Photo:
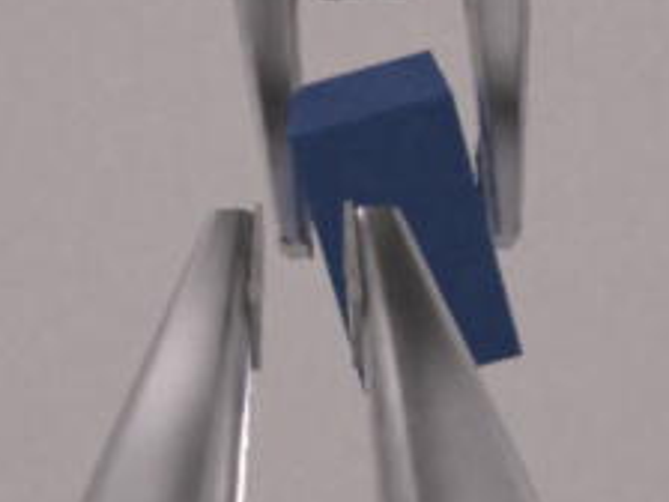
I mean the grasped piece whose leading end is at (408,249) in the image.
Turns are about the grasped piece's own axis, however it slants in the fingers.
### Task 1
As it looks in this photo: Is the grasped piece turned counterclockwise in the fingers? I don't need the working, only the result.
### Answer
yes
